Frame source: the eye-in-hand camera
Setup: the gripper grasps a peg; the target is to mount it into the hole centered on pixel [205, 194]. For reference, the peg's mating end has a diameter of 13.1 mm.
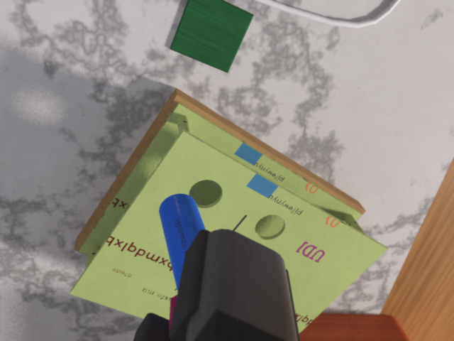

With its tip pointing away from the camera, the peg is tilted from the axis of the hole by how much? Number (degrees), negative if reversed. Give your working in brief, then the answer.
Tip at (177, 209)
10 mm back along its center line: (183, 227)
If it were straight, that would be at (179, 226)
The difference has a component of 1.5 px farther from the camera
At about 2.45 px/mm, that's 1.5 / 2.45 = 0.6 mm
Its tail end leans asin(0.6 / 10) = 3° that way, so its tip points closer to the camera
Answer: -3
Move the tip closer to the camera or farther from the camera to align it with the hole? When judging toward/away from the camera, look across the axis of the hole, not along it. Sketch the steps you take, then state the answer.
Tip at (177, 209), hole at (205, 194)
Gap along the axis ≈ 19.1 mm
Pushed straight in, it lands at (175, 180)
Its miss has a component of 18.3 px closer to the camera
Scale that way ≈ 2.15 px/mm
Offset = 18.3 / 2.15 = 8.5 mm
Answer: farther
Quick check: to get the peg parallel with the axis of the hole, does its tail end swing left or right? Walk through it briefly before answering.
Tip at (177, 209)
10 mm back along its center line: (183, 227)
If it were straight, that would be at (179, 226)
The difference has a component of 3.7 px right
At about 3.1 px/mm, that's 3.7 / 3.1 = 1.2 mm
Its tail end leans asin(1.2 / 10) = 7° that way, so its tip points left
Answer: left
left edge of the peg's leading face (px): (159, 213)
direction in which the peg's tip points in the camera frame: [-0.28, -0.53, 0.80]
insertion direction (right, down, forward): [-0.15, -0.50, 0.85]
